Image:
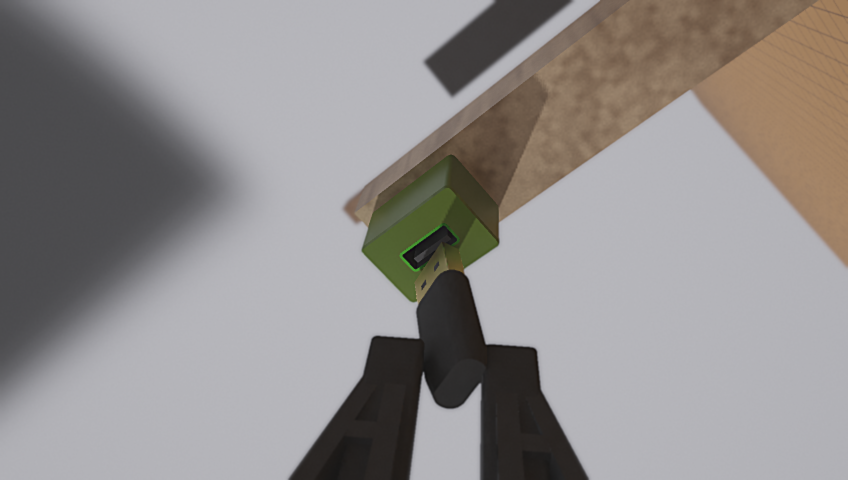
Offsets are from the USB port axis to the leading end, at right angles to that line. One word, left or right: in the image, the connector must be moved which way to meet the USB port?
left
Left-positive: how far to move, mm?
2.0 mm
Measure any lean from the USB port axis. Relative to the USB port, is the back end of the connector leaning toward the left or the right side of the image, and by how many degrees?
Toward the right side, 9 degrees
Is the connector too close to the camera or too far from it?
Too far
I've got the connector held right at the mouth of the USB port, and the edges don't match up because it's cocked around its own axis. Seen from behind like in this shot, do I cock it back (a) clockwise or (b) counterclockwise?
a
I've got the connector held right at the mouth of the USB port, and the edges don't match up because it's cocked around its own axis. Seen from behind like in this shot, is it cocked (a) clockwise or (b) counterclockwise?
b
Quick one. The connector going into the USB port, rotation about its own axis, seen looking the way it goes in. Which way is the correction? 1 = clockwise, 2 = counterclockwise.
1
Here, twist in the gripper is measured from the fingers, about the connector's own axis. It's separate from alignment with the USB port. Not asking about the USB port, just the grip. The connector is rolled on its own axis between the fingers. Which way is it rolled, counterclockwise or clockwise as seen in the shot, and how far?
Clockwise, 29°
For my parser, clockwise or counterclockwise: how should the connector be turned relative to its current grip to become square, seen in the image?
counterclockwise
